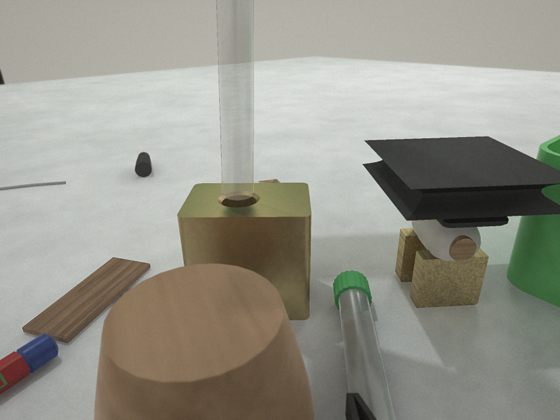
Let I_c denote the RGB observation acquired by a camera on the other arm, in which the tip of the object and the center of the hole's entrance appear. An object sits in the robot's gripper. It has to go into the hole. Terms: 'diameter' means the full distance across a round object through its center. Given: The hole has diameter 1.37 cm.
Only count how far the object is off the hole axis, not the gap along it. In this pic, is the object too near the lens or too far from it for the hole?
Too near
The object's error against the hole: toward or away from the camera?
Toward
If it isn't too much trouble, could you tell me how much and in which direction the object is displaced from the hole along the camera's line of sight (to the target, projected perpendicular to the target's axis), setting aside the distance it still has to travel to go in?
5.0 mm toward the camera
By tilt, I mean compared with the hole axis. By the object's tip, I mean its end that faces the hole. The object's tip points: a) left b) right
a
